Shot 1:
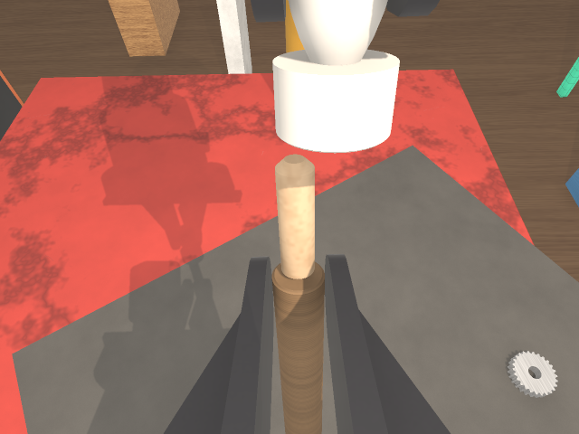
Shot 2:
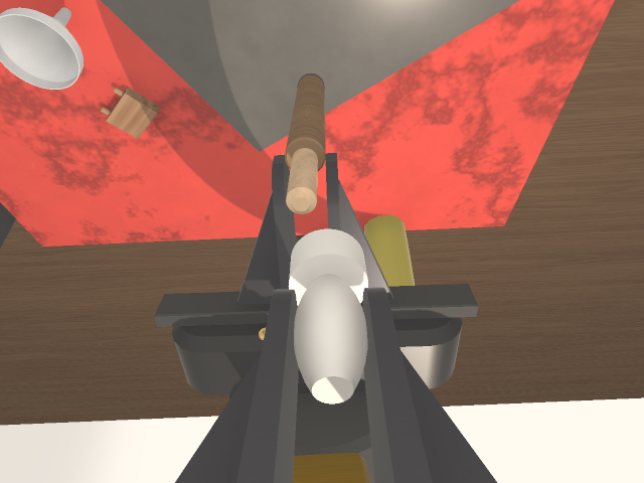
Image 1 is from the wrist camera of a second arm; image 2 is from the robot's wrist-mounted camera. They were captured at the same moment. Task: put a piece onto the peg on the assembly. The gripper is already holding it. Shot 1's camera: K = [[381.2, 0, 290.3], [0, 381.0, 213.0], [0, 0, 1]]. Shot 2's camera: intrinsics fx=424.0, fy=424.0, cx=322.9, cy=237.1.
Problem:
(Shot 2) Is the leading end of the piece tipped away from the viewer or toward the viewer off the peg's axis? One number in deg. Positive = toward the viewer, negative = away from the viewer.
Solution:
-1
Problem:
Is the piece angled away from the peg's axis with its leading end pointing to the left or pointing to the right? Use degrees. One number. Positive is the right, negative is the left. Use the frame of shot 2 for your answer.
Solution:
-1
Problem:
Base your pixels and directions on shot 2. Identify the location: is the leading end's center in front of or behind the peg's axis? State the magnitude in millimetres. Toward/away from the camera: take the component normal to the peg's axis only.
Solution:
9.1 mm behind
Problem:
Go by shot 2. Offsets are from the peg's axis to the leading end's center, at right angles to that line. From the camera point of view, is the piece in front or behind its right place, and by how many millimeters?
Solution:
Behind, 9.1 mm
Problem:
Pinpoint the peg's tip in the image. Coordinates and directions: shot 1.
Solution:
[294, 158]
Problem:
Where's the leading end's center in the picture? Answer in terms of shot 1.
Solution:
[332, 130]
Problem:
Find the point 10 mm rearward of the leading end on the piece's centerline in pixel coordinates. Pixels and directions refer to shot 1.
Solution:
[335, 58]
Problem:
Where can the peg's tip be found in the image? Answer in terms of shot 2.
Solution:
[301, 204]
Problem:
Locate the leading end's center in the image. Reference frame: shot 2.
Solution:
[327, 259]
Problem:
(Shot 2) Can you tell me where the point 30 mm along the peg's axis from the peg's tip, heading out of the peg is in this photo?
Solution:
[294, 286]
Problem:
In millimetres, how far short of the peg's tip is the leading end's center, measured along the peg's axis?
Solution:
9.1 mm
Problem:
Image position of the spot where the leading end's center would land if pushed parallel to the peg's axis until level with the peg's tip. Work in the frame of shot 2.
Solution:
[327, 237]
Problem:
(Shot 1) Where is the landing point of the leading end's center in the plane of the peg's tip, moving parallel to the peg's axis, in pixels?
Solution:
[330, 183]
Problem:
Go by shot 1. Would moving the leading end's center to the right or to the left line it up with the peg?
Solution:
Left
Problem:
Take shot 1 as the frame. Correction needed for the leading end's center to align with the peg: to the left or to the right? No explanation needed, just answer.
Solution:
Left
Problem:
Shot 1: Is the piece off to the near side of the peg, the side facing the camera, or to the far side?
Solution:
near
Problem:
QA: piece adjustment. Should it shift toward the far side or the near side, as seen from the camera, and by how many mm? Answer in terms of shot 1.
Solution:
Far side, 9.3 mm
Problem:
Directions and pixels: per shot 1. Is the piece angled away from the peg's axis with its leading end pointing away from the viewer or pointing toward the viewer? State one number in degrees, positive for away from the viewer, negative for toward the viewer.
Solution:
-1
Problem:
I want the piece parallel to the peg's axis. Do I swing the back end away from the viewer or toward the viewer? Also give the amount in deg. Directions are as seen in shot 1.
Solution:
1° toward
